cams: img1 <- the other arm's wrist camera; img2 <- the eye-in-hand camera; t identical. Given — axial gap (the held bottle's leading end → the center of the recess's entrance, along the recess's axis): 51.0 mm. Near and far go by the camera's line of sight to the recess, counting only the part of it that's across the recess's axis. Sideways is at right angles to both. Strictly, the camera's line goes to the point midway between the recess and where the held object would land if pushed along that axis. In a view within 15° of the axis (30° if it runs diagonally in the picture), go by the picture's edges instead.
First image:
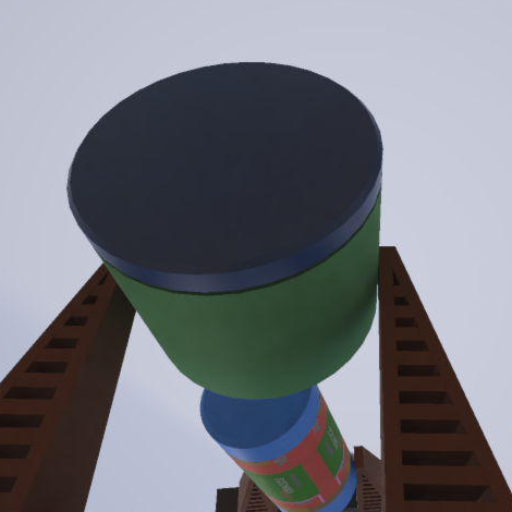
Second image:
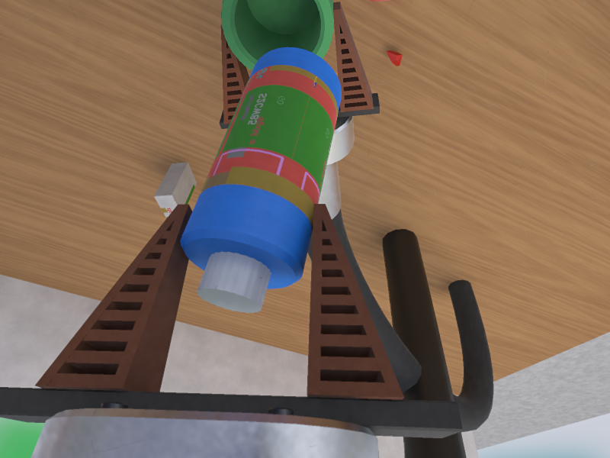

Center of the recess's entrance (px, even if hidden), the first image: (267, 296)
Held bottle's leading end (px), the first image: (253, 389)
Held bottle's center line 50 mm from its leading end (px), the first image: (293, 447)
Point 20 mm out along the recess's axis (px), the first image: (277, 333)
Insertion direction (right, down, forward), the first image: [-0.03, -0.59, -0.81]
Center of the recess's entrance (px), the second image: (277, 27)
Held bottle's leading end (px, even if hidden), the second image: (297, 87)
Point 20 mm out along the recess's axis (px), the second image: (274, 46)
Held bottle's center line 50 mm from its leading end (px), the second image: (269, 174)
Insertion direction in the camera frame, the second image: [0.04, -0.80, 0.59]
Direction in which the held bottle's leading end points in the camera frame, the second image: [0.20, -0.85, 0.49]
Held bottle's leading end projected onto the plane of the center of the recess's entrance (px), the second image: (301, 34)
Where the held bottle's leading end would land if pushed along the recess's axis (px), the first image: (219, 311)
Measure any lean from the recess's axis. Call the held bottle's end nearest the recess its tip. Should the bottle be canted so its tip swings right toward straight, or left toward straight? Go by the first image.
Right
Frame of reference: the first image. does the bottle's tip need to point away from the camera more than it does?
no
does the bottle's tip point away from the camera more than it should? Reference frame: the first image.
yes
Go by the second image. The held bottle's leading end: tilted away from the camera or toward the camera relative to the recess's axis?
Toward
